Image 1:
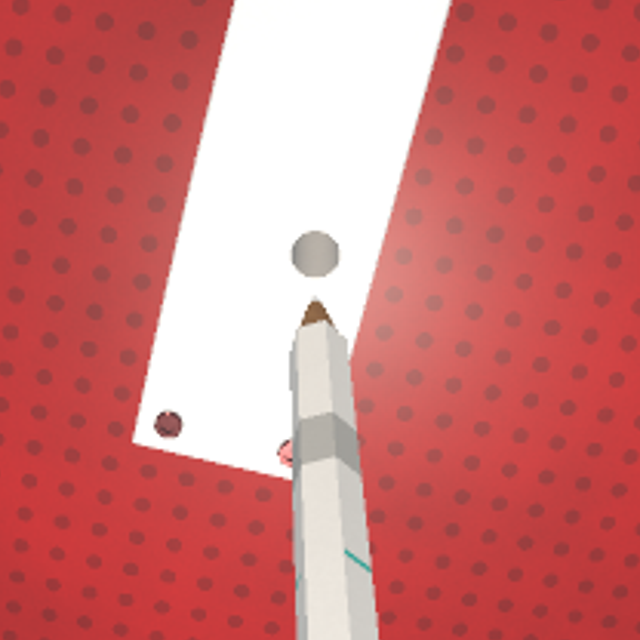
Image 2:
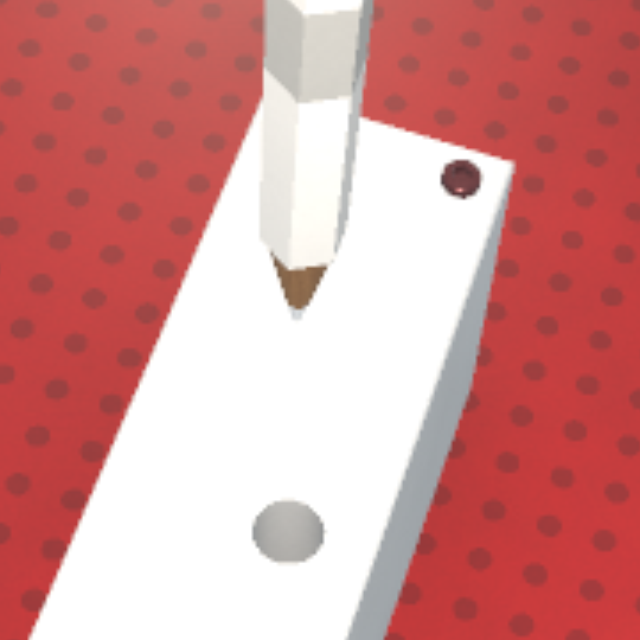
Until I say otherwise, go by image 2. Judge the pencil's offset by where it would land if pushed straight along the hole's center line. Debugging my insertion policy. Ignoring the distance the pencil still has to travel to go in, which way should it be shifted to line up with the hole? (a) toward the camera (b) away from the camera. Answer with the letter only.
a

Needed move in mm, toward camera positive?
4.8 mm

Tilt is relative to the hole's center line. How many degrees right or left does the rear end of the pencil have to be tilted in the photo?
2° left.

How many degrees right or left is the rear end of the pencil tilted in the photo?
2° right.

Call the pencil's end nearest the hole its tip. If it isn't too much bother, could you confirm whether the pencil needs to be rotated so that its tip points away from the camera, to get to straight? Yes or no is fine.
No

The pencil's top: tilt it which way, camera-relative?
Away from the camera.

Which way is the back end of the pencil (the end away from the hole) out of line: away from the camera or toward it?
Toward it
